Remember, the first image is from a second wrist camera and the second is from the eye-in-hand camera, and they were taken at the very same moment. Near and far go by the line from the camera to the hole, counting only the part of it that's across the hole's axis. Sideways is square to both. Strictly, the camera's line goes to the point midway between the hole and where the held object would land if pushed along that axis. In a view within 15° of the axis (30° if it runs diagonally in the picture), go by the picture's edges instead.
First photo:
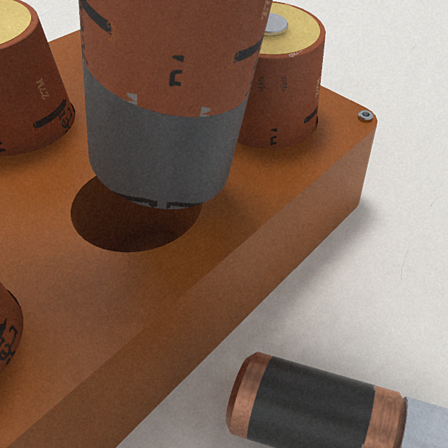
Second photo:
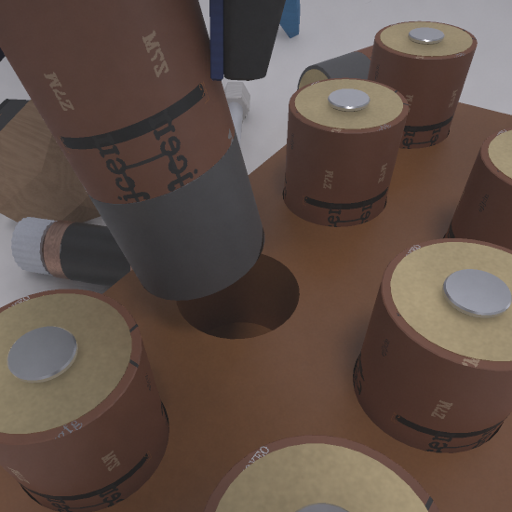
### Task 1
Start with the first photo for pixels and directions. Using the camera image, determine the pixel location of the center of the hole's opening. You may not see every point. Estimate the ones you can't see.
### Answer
(138, 203)
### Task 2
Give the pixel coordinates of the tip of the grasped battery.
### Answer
(162, 159)
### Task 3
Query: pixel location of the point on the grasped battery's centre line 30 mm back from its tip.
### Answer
(173, 47)
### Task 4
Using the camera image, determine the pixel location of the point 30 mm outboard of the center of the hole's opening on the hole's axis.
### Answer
(108, 106)
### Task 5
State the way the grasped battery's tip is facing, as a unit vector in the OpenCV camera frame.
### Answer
[-0.32, 0.56, 0.77]
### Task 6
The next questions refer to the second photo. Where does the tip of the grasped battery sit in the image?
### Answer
(200, 252)
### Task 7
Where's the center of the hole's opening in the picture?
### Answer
(237, 291)
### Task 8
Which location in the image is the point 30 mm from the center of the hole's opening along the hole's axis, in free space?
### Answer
(233, 195)
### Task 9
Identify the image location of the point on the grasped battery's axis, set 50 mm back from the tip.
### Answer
(101, 23)
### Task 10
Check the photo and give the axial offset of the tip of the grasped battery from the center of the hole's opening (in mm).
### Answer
15.0 mm
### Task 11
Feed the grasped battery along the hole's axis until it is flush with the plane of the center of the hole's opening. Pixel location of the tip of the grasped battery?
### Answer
(205, 295)
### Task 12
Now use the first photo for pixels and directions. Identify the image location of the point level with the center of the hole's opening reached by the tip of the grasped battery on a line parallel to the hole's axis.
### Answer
(171, 202)
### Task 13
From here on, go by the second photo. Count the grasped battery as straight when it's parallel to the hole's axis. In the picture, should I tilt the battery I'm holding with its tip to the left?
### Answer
Yes
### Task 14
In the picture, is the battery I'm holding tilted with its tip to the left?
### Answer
No
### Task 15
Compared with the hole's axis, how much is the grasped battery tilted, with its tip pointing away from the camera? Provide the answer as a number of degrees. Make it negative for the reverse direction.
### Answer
-1.9
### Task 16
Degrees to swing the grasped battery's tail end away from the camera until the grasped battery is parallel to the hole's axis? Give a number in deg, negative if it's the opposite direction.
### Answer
-1.9
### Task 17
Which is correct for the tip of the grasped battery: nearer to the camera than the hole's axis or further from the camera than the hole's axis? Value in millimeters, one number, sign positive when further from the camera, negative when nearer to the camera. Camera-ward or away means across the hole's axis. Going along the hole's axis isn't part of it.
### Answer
-0.5
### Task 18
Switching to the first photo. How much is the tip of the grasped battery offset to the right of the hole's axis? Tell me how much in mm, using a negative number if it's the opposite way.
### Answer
8.6
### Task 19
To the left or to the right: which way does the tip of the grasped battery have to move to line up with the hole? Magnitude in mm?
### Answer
Left, 8.6 mm
